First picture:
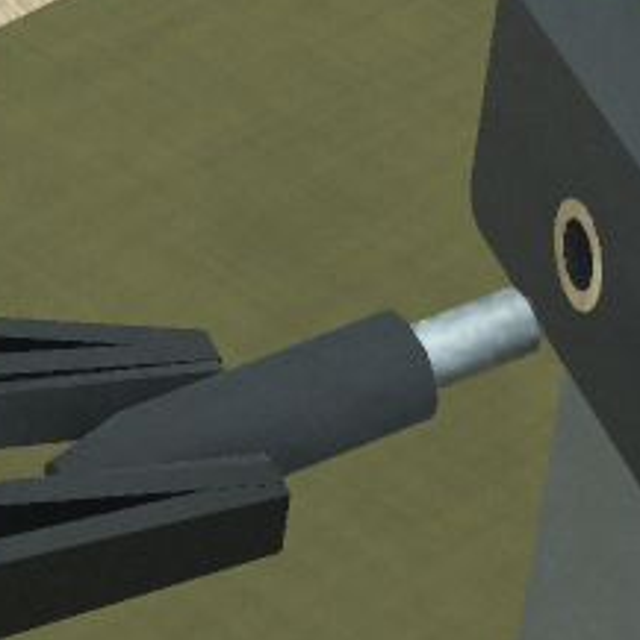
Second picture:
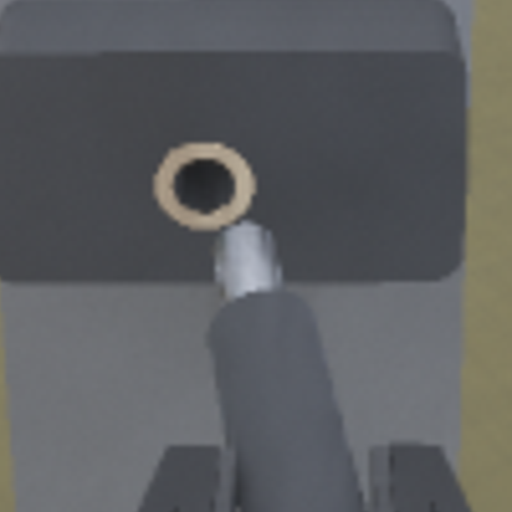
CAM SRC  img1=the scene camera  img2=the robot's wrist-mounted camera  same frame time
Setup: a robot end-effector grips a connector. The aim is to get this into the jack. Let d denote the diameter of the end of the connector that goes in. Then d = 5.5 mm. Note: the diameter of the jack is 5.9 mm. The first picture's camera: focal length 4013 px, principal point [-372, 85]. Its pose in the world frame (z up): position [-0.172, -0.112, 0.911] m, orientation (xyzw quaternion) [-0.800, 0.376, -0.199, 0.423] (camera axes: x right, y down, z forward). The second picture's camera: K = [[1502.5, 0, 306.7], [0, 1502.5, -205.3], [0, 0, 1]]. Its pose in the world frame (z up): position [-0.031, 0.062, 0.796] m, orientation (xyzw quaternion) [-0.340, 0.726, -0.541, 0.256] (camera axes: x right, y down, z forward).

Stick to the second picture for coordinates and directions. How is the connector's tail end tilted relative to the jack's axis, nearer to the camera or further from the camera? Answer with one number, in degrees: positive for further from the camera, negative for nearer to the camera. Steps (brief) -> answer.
Tip at [242, 241]
20 mm back along its center line: [280, 416]
If it were straight, that would be at [232, 389]
The difference has a component of 27.9 px further from the camera
At about 10.9 px/mm, that's 27.9 / 10.9 = 2.6 mm
Its tail end leans asin(2.6 / 20) = 7° that way, so its tip points nearer to the camera
Answer: 7
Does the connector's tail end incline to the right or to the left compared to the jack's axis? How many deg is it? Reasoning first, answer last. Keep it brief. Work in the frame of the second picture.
Tip at [242, 241]
20 mm back along its center line: [280, 416]
If it were straight, that would be at [232, 389]
The difference has a component of 50.6 px to the right
At about 12.9 px/mm, that's 50.6 / 12.9 = 3.9 mm
Its tail end leans asin(3.9 / 20) = 11° that way, so its tip points to the left
Answer: 11° right
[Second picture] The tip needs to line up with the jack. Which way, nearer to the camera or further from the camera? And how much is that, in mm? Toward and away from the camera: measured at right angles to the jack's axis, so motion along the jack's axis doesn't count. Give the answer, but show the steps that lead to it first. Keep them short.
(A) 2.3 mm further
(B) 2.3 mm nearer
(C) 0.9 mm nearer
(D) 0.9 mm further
The second picture: tip at [242, 241], jack at [204, 185]
The first picture: tip at [530, 316], jack at [578, 255]
Let g be the gap along the axis, d the offset away from the second picture's camera, and s the offset to the right in the second picture
s ≈ 3.8 mm
In the second picture it looks 4.5 mm out along the axis: 0.52 g + 0.85 d - 0.02 s = 4.5
In the first picture it looks 4.3 mm out along the axis: 0.93 g + 0.26 d - 0.27 s = 4.3
Solving: g = 5.1 mm, d = 2.3 mm
Answer: B
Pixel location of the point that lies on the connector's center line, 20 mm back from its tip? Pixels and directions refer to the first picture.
[304, 404]
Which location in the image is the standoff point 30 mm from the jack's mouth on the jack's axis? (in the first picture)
[212, 299]
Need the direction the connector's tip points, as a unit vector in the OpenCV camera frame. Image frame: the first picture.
[0.92, -0.33, 0.22]
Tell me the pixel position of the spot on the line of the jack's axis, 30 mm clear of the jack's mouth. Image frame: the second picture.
[180, 403]
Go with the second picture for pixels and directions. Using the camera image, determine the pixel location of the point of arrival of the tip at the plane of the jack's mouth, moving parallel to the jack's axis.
[244, 210]
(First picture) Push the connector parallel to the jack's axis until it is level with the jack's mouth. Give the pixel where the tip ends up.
[591, 309]
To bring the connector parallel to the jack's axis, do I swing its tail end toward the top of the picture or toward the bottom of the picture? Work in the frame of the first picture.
Up
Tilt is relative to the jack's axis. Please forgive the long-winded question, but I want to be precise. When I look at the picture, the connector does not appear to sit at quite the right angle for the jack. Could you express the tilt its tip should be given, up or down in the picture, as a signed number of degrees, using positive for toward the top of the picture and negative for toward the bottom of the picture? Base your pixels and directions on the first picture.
-13°
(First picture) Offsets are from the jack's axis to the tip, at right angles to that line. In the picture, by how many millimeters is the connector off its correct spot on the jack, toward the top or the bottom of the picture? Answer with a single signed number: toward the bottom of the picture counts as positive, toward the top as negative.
+4.3 mm
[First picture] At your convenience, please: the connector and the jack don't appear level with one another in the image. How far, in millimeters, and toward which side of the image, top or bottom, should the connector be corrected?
Toward the top, 4.3 mm
